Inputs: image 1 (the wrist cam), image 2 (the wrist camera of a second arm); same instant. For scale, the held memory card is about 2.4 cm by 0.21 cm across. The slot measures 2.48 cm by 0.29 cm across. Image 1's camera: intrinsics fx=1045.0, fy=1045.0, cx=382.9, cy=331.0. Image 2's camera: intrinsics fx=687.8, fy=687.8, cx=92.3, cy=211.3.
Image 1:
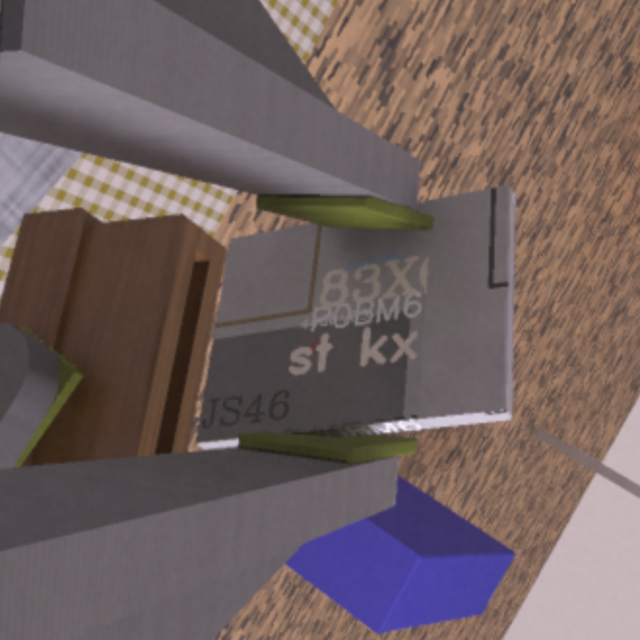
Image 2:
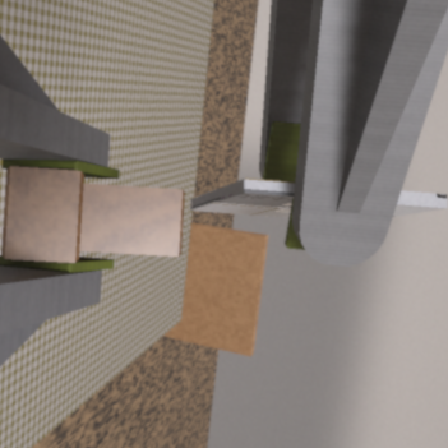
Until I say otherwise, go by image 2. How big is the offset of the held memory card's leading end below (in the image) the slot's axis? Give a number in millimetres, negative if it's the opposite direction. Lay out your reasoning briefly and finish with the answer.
Leading end at (214, 196), slot at (163, 222)
Gap along the axis ≈ 7.7 mm
Pushed straight in, it lands at (165, 192)
Its miss has a component of 29.2 px up in the image
Scale that way ≈ 6.38 px/mm
Offset = 29.2 / 6.38 = 4.6 mm
Answer: -4.6
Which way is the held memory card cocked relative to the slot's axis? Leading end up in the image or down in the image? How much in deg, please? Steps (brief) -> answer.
Leading end at (214, 196)
30 mm back along its center line: (387, 209)
If it were straight, that would be at (398, 207)
The difference has a component of 1.7 px down in the image
At about 6.15 px/mm, that's 1.7 / 6.15 = 0.3 mm
Its back end leans asin(0.3 / 30) = 1° that way, so its leading end points up in the image
Answer: Up, 1°
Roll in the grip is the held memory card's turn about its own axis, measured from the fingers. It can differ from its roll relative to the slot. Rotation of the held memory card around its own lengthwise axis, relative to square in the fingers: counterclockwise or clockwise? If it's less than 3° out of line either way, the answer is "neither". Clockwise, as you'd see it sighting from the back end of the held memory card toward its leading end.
Clockwise
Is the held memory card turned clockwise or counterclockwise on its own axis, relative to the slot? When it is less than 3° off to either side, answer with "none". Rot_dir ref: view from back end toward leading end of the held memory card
Clockwise
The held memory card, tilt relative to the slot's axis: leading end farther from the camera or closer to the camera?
Closer
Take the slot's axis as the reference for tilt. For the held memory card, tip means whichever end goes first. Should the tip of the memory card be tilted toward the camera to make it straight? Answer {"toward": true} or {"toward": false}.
{"toward": false}
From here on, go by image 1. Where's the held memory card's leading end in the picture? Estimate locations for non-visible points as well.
(217, 340)
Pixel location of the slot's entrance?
(183, 355)
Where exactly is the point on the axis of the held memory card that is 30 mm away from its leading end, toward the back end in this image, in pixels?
(490, 299)
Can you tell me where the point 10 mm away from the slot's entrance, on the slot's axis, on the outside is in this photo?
(259, 352)
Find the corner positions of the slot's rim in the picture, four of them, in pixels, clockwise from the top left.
(196, 249), (210, 260), (168, 467), (153, 460)
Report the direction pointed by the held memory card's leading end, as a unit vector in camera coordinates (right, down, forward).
[-0.91, 0.13, 0.39]
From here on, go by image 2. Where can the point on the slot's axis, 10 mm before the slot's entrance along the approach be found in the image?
(226, 225)
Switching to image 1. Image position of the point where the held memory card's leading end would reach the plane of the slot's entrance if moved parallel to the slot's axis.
(158, 343)
